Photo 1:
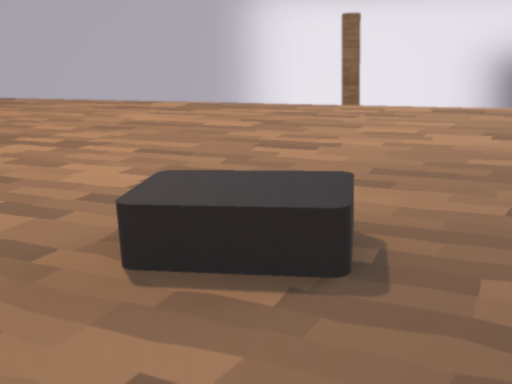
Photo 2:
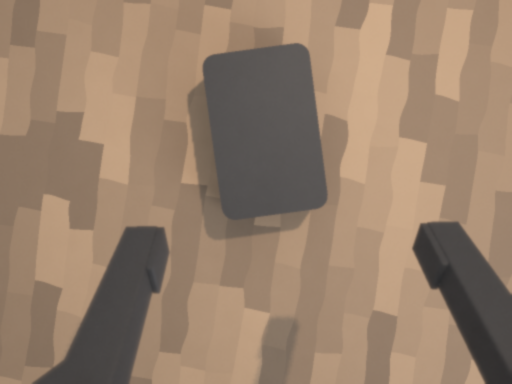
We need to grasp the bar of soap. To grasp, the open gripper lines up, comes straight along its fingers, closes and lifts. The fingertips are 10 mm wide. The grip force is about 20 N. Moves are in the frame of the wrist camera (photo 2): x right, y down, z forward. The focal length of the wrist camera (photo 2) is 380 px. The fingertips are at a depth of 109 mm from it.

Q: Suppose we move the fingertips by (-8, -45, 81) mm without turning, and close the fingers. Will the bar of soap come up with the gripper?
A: Yes

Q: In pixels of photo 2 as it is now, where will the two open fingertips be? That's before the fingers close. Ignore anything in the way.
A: (188, 129) and (331, 127)

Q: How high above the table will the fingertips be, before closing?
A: 8 mm

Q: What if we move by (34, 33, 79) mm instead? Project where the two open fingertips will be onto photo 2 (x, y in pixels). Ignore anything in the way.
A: (273, 286) and (417, 284)
